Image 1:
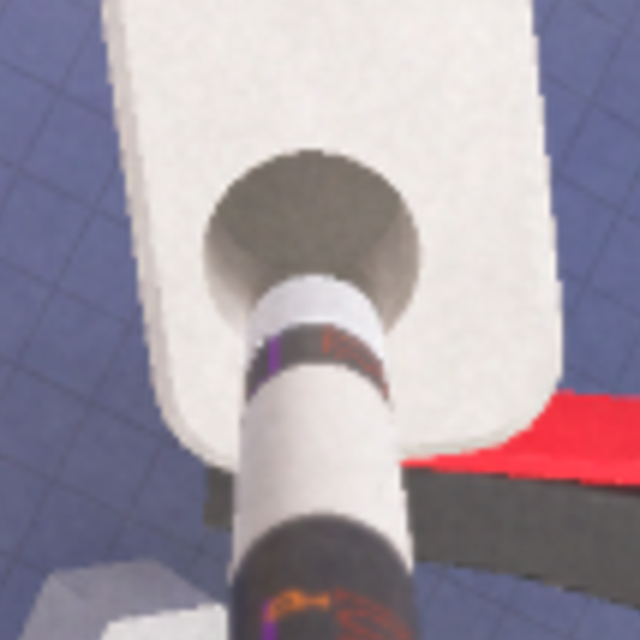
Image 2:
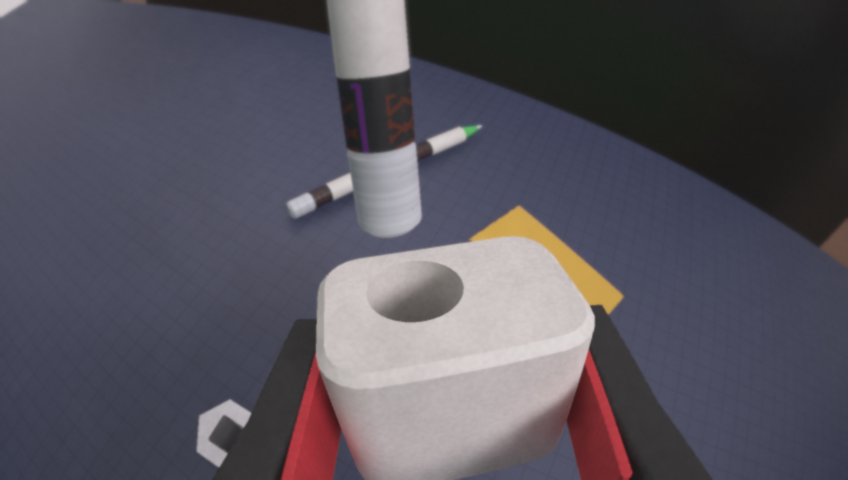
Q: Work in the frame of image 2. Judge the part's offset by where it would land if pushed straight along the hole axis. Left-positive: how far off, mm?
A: 2.5 mm
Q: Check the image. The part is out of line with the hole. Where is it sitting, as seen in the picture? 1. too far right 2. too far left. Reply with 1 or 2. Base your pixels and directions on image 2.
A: 2
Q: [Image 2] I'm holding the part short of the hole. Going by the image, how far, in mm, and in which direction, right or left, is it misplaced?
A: 2.5 mm, left
